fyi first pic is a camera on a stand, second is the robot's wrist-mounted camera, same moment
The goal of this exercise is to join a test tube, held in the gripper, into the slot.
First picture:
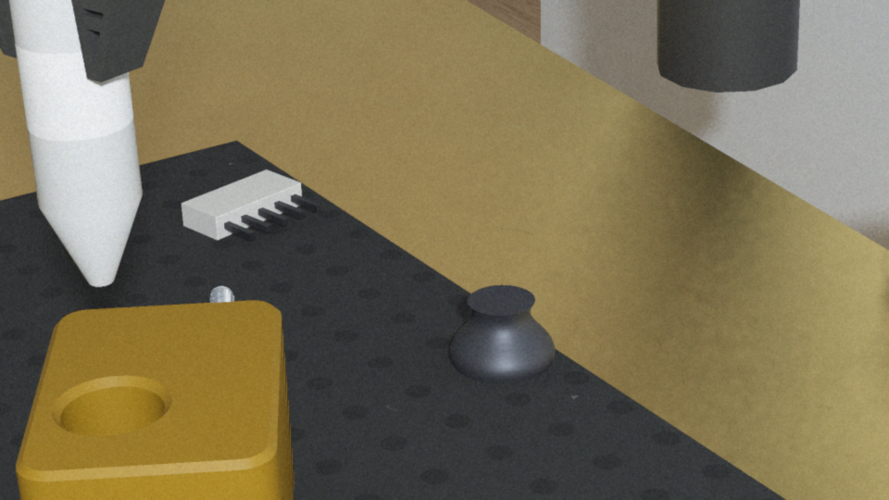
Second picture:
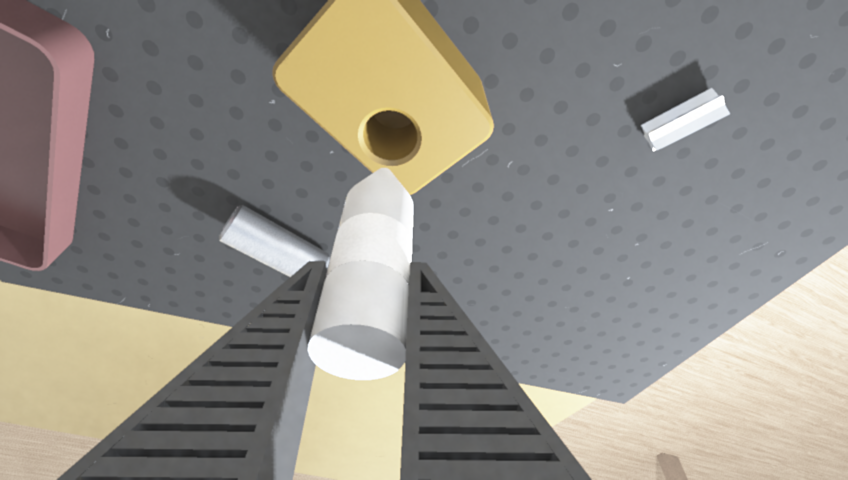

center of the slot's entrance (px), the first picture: [111, 404]
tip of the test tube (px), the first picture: [101, 280]
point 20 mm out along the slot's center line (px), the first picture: [102, 332]
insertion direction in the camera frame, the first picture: [0.03, 0.90, 0.43]
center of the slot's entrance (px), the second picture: [390, 138]
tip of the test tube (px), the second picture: [384, 174]
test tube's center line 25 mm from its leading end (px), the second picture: [378, 212]
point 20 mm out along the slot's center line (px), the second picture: [386, 160]
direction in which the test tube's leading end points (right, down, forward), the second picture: [0.01, -0.66, 0.75]
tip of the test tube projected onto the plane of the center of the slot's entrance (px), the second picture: [389, 135]
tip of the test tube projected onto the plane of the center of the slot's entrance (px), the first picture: [116, 402]
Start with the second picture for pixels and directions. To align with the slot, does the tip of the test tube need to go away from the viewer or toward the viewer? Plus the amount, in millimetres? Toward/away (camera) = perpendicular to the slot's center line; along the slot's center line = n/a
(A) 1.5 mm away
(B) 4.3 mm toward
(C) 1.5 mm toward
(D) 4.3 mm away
A
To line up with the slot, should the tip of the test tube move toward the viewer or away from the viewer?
away
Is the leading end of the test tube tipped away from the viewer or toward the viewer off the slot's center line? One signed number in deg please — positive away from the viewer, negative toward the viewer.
-0.3
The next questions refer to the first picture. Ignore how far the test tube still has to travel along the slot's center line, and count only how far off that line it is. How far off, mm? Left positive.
-1.2 mm
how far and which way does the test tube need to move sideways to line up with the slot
1.2 mm left
